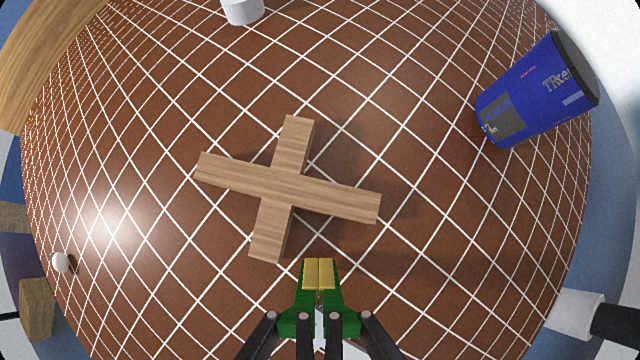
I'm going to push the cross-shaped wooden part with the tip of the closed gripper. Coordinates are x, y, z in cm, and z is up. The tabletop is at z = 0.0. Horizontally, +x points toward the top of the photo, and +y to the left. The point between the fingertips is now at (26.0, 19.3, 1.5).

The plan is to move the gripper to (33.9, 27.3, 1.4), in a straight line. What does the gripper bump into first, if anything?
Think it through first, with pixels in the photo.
Path of the gripper's tip: (318, 266) to (214, 156)
Height above the table: 1.5 cm to 1.4 cm
After 1.8 cm, a finger hits the cross-shaped wooden part at (283, 241).
Answer: The cross-shaped wooden part

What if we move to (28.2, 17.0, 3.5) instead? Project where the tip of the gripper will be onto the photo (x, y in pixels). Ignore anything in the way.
(356, 237)
